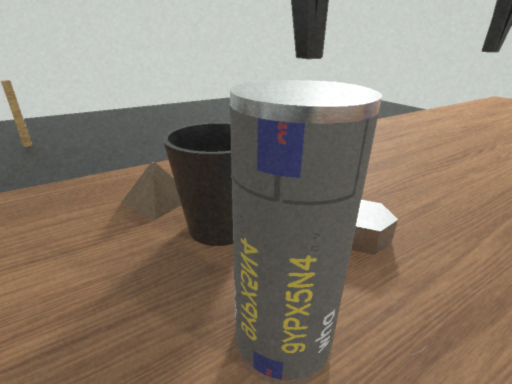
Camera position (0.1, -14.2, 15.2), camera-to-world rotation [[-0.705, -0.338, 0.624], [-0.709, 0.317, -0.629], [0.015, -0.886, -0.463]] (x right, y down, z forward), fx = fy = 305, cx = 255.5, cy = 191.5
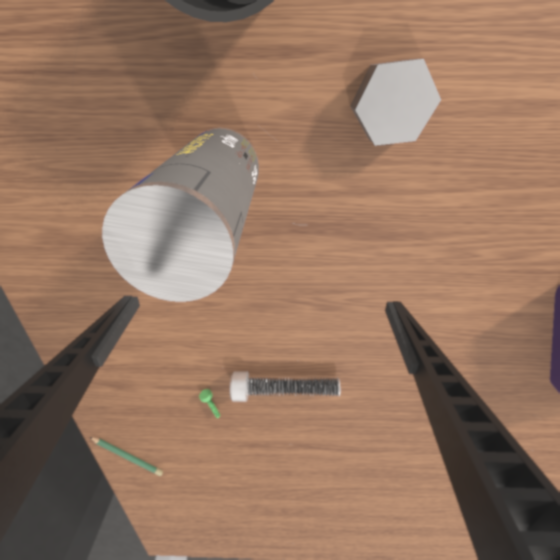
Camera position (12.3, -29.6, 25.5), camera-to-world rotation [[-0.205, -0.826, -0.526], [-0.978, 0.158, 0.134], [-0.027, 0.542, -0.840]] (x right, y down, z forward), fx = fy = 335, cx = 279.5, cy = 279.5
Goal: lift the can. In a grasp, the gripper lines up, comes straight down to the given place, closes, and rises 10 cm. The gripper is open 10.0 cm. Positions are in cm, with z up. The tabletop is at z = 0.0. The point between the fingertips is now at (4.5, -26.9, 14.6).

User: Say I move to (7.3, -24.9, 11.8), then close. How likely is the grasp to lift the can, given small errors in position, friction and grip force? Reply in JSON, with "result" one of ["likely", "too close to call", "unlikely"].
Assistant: {"result": "likely"}

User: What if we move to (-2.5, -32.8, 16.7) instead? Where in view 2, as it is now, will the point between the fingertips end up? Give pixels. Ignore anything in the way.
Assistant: (426, 436)

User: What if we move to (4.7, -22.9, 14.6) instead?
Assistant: (169, 313)

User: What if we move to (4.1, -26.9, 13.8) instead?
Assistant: (264, 298)

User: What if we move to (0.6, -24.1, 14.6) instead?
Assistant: (223, 376)
